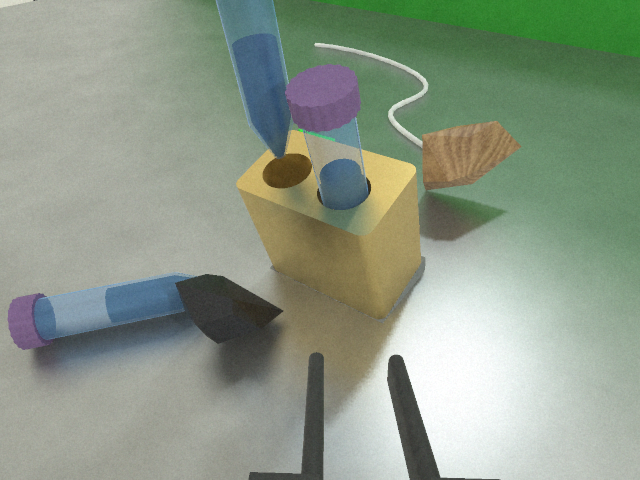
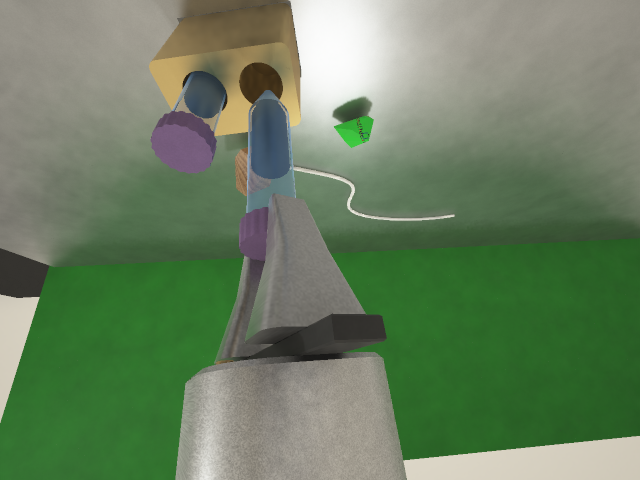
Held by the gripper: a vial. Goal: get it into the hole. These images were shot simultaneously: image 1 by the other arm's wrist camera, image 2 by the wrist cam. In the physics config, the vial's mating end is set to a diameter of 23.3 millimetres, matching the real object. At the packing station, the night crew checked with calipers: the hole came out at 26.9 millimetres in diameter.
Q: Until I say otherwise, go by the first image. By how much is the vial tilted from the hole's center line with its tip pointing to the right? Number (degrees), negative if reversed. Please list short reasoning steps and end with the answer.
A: Tip at (279, 155)
50 mm back along its center line: (258, 61)
If it were straight, that would be at (250, 69)
The difference has a component of 10.0 px to the right
At about 2.23 px/mm, that's 10.0 / 2.23 = 4.5 mm
Its back end leans asin(4.5 / 50) = 5° that way, so its tip points to the left
Answer: -5
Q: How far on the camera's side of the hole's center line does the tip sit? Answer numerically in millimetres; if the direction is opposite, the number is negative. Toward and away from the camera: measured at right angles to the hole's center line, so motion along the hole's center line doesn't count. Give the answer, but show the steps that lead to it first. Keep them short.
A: The first image: tip at (279, 155), hole at (287, 170)
The second image: tip at (268, 94), hole at (261, 86)
Let g be the gap along the axis, d the offset away from the first image's camera, and s the offset to the right in the first image
s ≈ -1.1 mm
In the first image it looks 8.3 mm out along the axis: 0.77 g + 0.64 d = 8.3
In the second image it looks 4.9 mm across the axis (right is positive): 0.96 d - 0.27 s = 4.9
Solving: g = 6.8 mm, d = 4.8 mm
Answer: -4.8
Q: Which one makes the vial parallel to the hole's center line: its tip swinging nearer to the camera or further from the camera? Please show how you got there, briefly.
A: Tip at (279, 155)
50 mm back along its center line: (258, 61)
If it were straight, that would be at (250, 69)
The difference has a component of 7.3 px further from the camera
At about 1.11 px/mm, that's 7.3 / 1.11 = 6.6 mm
Its back end leans asin(6.6 / 50) = 8° that way, so its tip points nearer to the camera
Answer: Further
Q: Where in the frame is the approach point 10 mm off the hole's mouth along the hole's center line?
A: (282, 155)
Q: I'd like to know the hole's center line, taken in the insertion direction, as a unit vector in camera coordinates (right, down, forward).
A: [0.19, 0.63, 0.75]
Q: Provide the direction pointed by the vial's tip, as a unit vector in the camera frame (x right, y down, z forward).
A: [0.14, 0.74, 0.66]
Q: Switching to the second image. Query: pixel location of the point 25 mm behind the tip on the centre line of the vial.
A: (269, 121)
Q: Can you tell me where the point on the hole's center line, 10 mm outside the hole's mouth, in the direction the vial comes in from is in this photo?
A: (260, 94)
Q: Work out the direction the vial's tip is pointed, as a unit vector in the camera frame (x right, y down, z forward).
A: [-0.10, -0.88, 0.46]
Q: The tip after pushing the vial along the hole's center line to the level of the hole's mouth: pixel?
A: (269, 89)
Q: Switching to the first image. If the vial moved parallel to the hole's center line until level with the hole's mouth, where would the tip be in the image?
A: (283, 165)
